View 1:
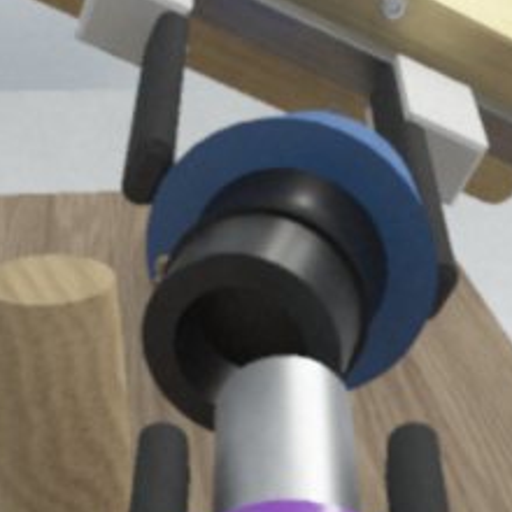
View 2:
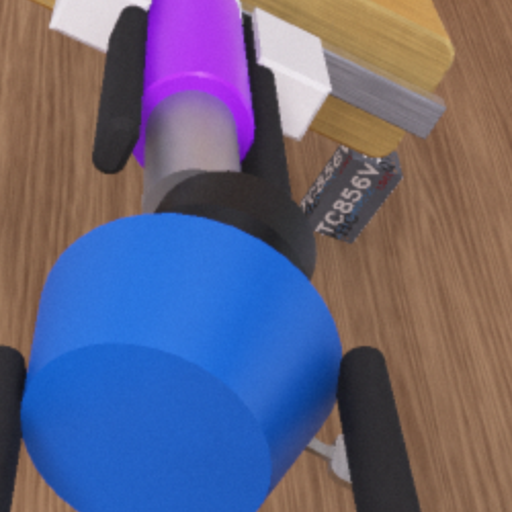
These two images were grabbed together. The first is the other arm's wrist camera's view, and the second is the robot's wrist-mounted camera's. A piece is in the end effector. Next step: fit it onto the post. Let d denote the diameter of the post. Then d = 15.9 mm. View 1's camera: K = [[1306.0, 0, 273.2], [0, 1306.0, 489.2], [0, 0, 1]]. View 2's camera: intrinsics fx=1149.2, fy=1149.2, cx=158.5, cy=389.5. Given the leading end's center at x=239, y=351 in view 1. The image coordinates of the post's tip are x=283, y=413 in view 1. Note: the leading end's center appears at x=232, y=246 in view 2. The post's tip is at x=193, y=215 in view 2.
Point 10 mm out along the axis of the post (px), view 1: x=282, y=365
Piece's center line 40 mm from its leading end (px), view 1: x=307, y=231
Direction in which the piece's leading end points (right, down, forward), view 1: [-0.23, 0.53, -0.82]
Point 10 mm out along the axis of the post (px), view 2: x=194, y=249
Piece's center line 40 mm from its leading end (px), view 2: x=158, y=414
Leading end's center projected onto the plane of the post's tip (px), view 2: x=230, y=214
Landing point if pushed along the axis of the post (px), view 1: x=239, y=395
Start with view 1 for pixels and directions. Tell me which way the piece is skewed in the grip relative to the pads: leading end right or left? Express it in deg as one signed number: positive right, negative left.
-15
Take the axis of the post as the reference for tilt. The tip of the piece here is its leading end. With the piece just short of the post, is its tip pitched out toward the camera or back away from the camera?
Out toward the camera
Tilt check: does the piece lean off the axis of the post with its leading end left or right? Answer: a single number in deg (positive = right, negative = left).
-14
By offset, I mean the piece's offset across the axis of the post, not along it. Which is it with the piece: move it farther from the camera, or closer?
Move it farther from the camera, 2.6 mm.
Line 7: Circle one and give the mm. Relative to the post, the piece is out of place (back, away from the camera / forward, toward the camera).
Forward, toward the camera, 2.6 mm
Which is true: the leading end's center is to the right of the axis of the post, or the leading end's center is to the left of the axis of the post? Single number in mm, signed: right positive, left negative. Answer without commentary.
-5.1
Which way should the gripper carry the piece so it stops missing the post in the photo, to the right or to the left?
It should carry it to the right.
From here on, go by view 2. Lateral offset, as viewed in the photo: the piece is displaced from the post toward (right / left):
Right
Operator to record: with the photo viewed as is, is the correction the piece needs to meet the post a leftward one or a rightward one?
Leftward
